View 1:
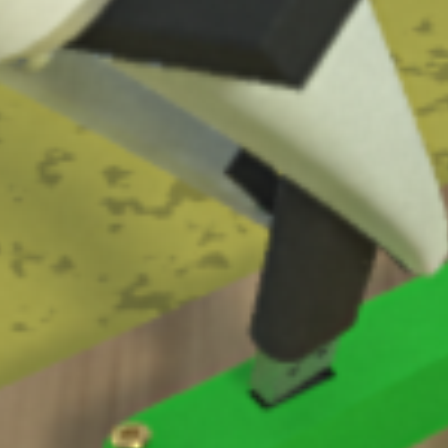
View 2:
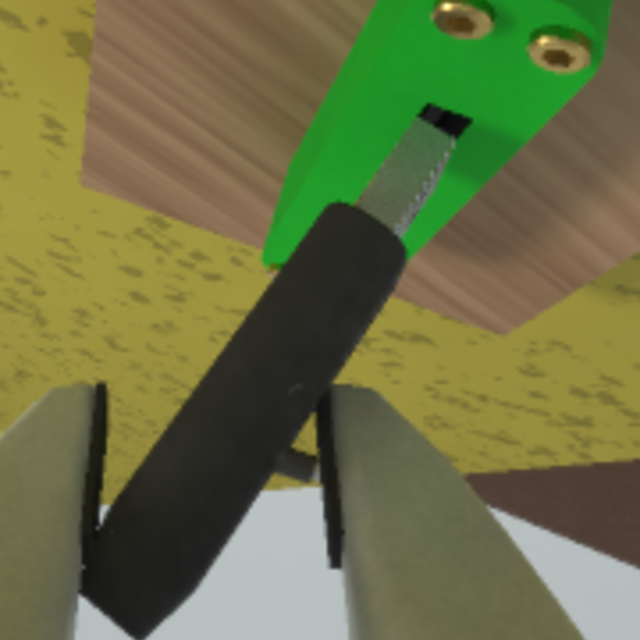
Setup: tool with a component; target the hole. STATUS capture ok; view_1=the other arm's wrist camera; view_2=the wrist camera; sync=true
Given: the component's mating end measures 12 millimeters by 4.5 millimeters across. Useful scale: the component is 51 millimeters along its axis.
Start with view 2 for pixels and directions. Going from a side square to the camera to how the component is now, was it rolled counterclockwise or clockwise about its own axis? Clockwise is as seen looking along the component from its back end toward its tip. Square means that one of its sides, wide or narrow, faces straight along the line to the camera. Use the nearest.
Counterclockwise
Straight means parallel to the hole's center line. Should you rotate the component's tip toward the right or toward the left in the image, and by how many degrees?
Toward the left, 18°
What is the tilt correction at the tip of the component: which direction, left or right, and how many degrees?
Left, 18°
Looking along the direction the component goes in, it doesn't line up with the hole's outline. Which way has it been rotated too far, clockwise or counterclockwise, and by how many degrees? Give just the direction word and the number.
counterclockwise 8
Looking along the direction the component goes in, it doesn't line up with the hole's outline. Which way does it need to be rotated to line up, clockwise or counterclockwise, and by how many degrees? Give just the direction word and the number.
clockwise 8
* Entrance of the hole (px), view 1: [292, 383]
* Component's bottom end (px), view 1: [291, 373]
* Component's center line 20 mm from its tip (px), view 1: [312, 289]
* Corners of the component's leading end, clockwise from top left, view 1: [247, 383], [311, 342], [333, 363], [270, 405]
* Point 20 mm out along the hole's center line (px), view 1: [280, 273]
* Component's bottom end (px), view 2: [427, 152]
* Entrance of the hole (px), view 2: [431, 135]
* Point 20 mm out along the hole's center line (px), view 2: [386, 321]
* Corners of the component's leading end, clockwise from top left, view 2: [417, 114], [457, 138], [436, 187], [399, 164]
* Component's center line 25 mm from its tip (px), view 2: [288, 354]
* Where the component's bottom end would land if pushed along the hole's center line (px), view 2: [431, 134]
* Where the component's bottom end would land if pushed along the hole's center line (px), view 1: [292, 384]
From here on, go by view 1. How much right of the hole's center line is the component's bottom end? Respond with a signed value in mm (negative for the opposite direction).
0
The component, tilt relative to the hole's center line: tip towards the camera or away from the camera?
Away
